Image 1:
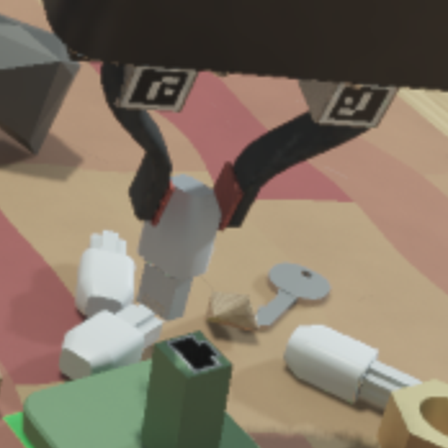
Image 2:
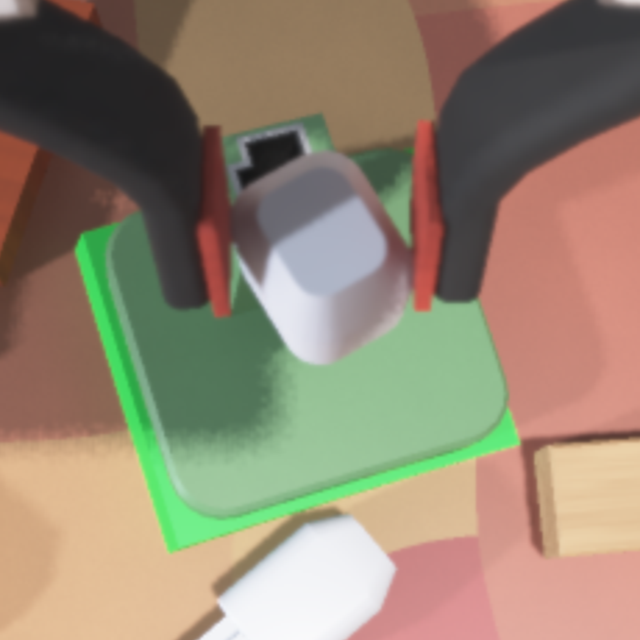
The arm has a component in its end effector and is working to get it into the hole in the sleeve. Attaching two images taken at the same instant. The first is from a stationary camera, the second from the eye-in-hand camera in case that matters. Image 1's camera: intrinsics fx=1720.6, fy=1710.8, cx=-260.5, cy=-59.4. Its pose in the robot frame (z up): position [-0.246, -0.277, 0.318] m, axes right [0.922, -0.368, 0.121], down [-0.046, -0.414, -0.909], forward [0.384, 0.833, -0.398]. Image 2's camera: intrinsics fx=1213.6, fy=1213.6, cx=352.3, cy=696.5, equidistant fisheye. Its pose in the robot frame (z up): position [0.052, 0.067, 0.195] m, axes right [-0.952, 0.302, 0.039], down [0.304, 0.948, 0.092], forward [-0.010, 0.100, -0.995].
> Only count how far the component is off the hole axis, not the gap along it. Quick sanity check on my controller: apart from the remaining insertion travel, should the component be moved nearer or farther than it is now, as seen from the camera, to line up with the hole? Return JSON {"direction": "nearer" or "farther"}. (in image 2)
{"direction": "farther"}
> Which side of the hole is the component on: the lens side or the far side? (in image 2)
the lens side
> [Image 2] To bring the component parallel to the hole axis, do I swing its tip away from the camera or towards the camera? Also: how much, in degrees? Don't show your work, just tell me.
Towards, 8 deg
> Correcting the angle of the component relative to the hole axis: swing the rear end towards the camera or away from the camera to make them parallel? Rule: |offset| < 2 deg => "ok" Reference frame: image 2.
Away
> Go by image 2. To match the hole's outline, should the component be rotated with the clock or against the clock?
with
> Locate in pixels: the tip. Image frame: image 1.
(159, 309)
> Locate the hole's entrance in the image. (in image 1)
(193, 353)
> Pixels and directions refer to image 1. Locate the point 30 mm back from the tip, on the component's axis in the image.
(183, 214)
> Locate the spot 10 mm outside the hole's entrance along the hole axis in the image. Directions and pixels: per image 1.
(198, 324)
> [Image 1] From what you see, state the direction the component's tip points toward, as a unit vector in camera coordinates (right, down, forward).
[-0.13, 0.93, 0.34]
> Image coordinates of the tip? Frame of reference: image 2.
(322, 302)
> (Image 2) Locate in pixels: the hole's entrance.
(284, 177)
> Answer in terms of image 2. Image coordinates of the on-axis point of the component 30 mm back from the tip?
(322, 251)
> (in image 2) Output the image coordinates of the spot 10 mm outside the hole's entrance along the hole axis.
(293, 148)
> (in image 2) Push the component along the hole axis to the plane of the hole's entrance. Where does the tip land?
(321, 306)
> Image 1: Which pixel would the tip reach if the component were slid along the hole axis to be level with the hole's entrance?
(158, 314)
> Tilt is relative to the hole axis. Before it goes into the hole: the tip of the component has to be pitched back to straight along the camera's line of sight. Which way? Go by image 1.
Away from the lens
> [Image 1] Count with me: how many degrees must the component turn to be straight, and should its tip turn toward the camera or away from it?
8 degrees, away from the camera.
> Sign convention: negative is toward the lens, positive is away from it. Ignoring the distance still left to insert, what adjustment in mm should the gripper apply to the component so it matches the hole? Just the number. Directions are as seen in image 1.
-14.1
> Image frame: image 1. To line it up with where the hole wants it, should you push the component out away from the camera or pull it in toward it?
Pull in
